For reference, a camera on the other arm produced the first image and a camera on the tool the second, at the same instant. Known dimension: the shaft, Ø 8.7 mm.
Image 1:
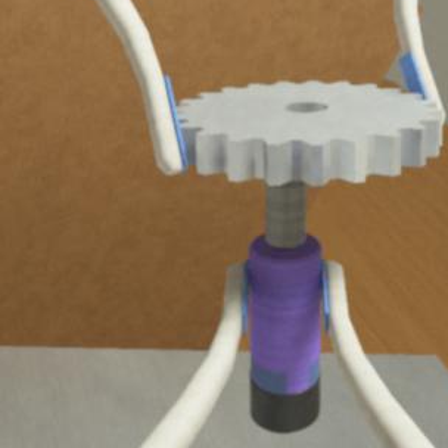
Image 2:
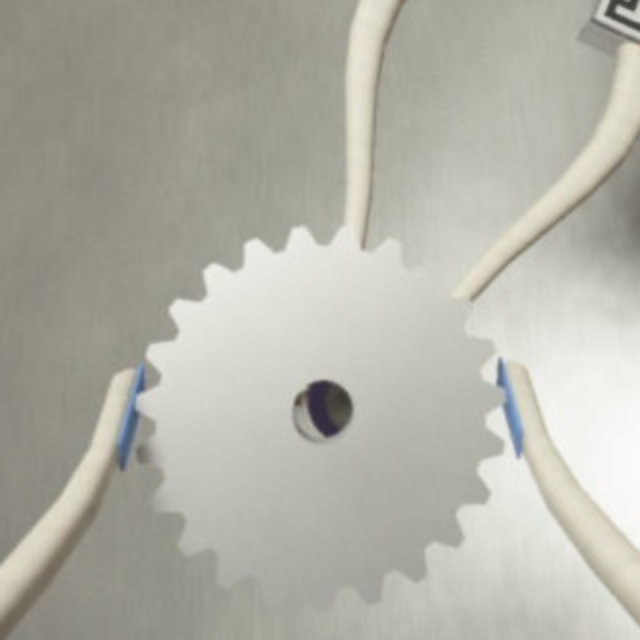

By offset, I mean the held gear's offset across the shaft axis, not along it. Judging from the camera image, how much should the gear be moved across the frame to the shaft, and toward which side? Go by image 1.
4.3 mm toward the left

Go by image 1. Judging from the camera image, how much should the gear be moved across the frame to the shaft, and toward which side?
4.3 mm toward the left

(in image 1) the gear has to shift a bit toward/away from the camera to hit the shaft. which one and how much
toward, 2.2 mm

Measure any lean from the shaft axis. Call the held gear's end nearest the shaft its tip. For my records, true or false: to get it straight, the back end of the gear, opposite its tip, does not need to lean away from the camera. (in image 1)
True
